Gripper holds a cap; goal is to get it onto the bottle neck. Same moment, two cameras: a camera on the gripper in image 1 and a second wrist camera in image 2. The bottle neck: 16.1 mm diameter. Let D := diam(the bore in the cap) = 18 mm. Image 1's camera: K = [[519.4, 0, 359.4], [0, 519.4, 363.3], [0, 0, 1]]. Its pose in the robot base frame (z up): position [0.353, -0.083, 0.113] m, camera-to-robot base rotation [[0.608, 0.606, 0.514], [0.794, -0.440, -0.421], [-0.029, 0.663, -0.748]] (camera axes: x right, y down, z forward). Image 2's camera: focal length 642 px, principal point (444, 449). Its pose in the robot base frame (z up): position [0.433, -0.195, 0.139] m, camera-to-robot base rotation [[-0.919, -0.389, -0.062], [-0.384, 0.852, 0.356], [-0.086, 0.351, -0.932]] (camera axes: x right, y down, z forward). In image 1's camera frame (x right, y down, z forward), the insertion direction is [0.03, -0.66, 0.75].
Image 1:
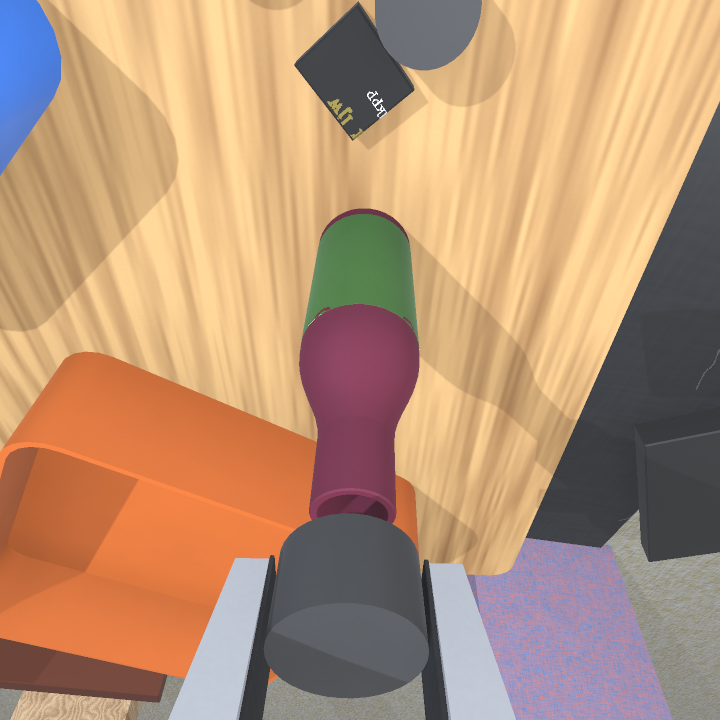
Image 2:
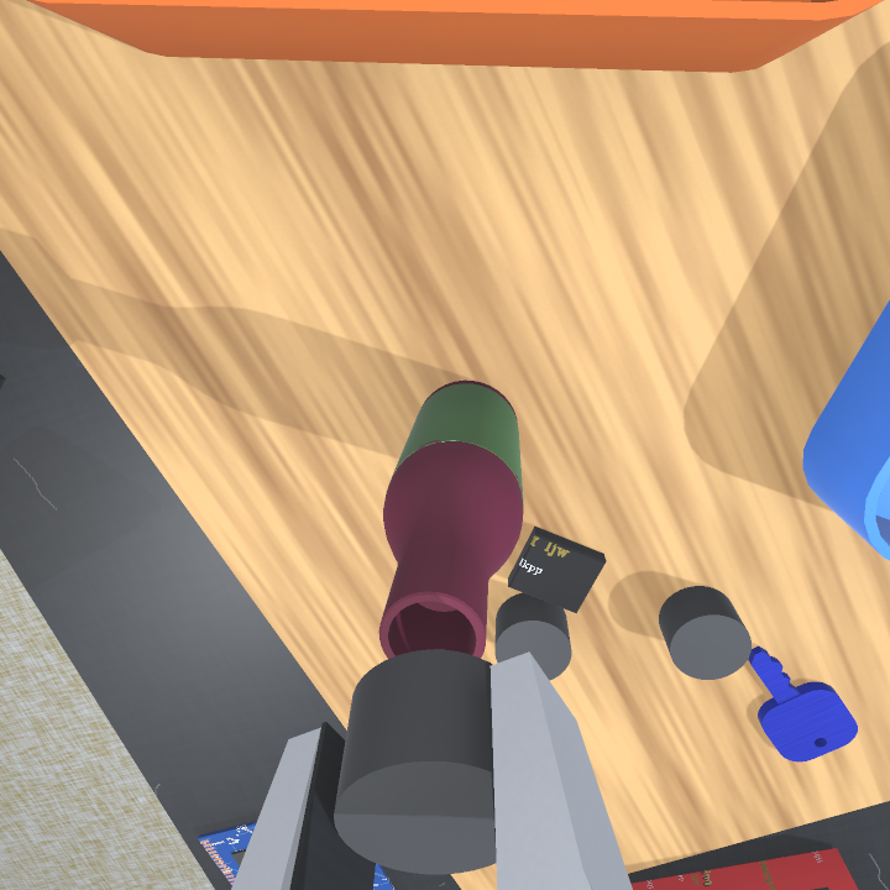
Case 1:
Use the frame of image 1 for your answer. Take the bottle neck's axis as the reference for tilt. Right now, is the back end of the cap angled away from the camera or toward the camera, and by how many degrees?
Toward the camera, 11 degrees

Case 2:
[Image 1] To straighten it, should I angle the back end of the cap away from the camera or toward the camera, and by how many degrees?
Away from the camera, 11 degrees

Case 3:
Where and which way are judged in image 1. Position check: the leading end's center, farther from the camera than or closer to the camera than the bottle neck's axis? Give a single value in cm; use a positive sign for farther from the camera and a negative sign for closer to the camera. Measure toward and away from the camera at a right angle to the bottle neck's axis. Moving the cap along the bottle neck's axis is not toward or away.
-0.33

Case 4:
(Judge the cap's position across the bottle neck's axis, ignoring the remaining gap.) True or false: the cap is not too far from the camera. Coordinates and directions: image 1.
True

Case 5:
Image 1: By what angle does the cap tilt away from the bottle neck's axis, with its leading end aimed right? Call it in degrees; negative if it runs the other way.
-1
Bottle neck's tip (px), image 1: (352, 515)
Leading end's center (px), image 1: (349, 561)
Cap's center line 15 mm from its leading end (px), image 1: (346, 652)
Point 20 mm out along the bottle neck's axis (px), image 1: (347, 629)
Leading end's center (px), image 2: (436, 707)
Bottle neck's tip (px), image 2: (432, 639)
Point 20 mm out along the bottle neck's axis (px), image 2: (414, 743)
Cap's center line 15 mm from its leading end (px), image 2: (434, 819)
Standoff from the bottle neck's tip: 1.07 cm
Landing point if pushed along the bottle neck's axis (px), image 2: (443, 655)
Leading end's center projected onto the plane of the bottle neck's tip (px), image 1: (351, 505)

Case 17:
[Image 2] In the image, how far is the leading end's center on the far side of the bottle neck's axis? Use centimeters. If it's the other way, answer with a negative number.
+0.26

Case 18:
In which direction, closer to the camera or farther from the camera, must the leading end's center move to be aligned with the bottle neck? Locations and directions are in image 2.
Closer
